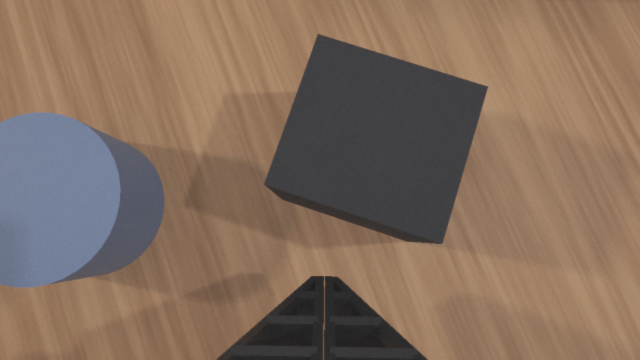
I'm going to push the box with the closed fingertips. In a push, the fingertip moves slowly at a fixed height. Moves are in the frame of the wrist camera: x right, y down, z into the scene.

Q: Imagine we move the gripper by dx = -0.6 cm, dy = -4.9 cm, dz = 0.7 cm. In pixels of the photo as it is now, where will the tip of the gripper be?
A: [309, 151]

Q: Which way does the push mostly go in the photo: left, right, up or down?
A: up

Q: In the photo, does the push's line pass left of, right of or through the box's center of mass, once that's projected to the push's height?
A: Left of it

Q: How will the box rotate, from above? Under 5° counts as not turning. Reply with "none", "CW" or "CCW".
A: CW

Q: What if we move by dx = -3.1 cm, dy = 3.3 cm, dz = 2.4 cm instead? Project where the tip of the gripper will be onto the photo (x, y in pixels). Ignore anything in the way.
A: [249, 350]

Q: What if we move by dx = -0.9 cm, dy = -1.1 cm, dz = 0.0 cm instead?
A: [298, 255]

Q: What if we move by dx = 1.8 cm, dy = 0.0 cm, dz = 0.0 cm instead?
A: [375, 287]
